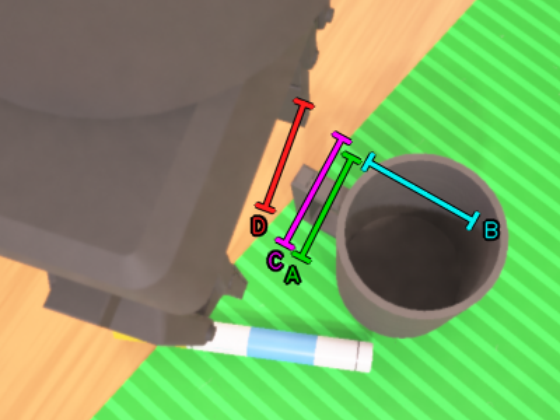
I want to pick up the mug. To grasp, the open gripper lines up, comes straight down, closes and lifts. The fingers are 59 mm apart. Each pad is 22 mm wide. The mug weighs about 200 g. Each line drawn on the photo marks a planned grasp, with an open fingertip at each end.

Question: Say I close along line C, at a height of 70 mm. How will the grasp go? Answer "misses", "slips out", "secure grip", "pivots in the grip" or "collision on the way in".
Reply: secure grip
